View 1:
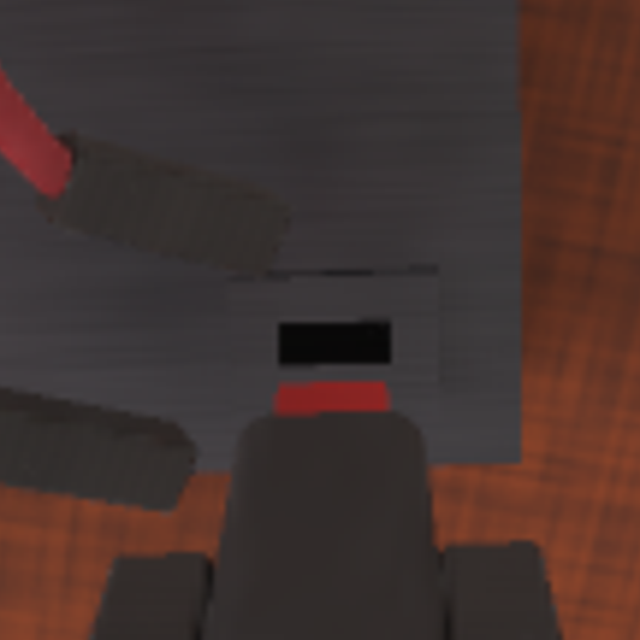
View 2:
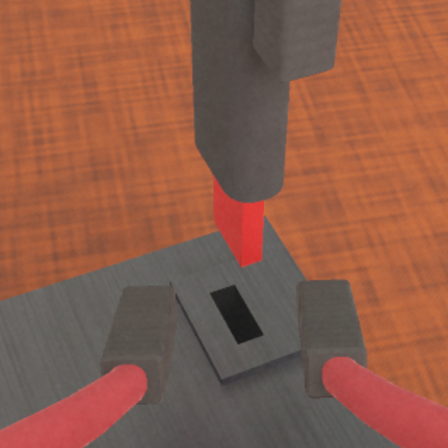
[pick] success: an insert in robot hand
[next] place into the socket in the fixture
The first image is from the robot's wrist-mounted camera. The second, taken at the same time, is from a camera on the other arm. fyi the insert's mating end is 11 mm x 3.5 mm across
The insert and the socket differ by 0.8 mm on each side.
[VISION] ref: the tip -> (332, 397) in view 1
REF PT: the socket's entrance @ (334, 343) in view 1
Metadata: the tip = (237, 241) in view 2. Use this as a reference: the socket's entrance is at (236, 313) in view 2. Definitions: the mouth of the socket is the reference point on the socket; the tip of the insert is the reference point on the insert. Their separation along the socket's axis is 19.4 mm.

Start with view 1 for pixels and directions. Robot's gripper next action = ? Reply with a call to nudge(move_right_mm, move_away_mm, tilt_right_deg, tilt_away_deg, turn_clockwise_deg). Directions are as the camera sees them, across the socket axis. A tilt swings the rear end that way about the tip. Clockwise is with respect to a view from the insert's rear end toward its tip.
nudge(0.0, 0.0, 0, 0, 0)
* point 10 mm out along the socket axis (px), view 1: (333, 370)
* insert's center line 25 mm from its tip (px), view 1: (329, 484)
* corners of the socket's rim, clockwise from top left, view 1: (277, 324), (390, 320), (391, 362), (279, 366)
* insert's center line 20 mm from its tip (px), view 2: (238, 151)
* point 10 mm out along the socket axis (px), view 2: (236, 278)
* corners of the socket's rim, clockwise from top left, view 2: (209, 293), (234, 284), (264, 335), (237, 344)
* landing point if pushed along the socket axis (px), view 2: (236, 313)
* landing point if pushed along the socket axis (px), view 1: (334, 343)
